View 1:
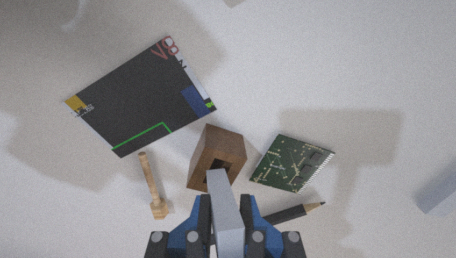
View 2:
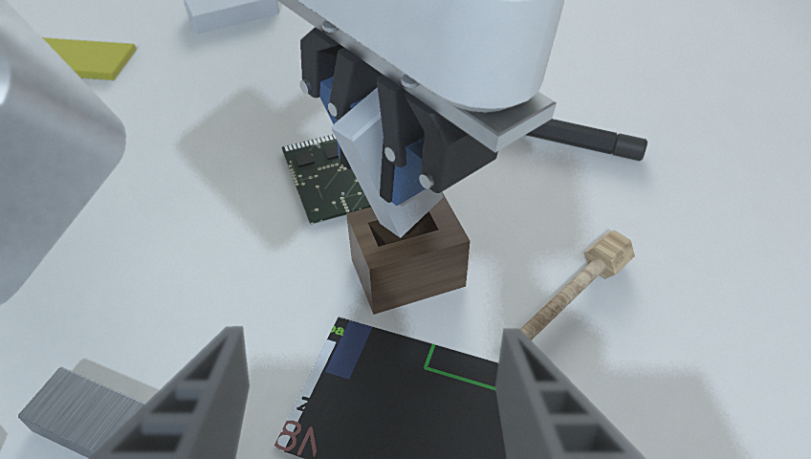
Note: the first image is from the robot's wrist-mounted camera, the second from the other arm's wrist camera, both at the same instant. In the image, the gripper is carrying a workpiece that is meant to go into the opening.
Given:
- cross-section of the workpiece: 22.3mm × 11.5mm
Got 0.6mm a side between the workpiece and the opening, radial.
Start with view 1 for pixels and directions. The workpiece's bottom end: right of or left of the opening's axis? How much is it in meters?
0.0009 m left
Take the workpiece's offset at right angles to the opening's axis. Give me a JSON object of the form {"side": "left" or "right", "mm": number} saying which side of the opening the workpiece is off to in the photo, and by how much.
{"side": "left", "mm": 0.9}
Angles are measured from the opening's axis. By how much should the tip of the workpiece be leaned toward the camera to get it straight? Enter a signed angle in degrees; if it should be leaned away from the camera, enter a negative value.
14.1°
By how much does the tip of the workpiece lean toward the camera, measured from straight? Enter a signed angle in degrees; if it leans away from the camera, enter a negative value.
-14.1°
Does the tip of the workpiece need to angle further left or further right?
Further right
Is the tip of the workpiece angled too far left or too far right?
Too far left
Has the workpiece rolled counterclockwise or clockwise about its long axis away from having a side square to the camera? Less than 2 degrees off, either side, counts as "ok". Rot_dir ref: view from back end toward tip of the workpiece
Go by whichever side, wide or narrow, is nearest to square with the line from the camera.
Clockwise
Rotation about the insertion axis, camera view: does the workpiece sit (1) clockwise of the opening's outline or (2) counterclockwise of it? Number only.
2
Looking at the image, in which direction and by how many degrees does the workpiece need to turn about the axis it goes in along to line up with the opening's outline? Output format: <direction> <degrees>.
clockwise 22.7
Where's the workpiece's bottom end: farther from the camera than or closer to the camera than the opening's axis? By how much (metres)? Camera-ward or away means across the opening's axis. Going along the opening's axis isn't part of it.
0.0038 m farther
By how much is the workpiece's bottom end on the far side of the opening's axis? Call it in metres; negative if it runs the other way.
0.0038
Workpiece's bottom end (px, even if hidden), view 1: (216, 183)
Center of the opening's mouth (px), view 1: (217, 173)
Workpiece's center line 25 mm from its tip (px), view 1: (222, 209)
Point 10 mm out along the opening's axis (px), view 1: (217, 184)
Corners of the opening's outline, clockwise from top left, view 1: (214, 157), (233, 163), (219, 187), (202, 182)
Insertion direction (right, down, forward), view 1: [-0.04, -0.54, 0.84]
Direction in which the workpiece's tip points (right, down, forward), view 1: [-0.17, -0.31, 0.93]
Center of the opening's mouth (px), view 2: (403, 226)
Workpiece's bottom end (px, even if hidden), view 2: (412, 211)
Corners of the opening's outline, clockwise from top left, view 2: (367, 222), (426, 206), (438, 229), (378, 246)
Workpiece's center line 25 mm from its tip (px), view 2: (392, 166)
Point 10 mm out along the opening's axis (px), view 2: (402, 207)
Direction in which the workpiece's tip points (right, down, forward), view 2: [0.28, 0.59, 0.76]
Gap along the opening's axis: 0.0057 m
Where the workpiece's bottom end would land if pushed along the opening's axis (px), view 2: (412, 222)
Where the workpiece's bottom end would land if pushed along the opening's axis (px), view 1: (215, 177)
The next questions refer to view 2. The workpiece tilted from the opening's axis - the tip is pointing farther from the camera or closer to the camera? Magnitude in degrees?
3.7 degrees farther
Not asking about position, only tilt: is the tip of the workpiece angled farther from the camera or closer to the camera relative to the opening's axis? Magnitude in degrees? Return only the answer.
3.7 degrees farther
